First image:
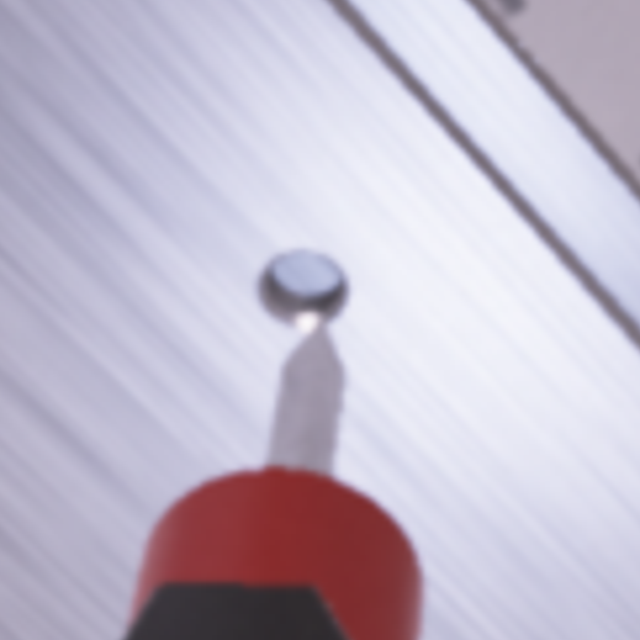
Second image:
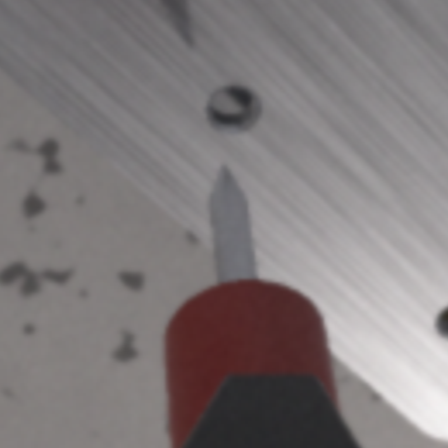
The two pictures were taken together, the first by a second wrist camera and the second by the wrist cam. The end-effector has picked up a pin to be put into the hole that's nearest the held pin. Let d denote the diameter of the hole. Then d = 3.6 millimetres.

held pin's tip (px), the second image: (223, 166)

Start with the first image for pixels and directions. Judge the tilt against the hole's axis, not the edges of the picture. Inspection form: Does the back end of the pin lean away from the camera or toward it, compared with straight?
The back end leans 4° toward the camera.

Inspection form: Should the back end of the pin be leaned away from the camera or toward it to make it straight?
The back end should be leaned 4° away from the camera.
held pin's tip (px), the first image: (321, 322)
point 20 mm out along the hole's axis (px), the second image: (256, 257)

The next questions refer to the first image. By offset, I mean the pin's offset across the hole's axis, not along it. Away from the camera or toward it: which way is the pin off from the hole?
toward

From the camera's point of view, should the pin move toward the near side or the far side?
Toward the far side.
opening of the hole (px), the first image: (303, 289)

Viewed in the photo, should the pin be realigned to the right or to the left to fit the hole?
Left

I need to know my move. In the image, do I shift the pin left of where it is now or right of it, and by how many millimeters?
Left of it, 1.0 mm
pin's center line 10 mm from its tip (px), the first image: (303, 443)
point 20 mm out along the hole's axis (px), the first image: (262, 557)
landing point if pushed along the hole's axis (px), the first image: (330, 258)
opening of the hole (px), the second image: (233, 109)
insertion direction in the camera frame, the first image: [0.10, -0.69, 0.72]
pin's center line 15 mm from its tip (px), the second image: (239, 292)
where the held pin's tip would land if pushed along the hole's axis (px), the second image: (218, 130)
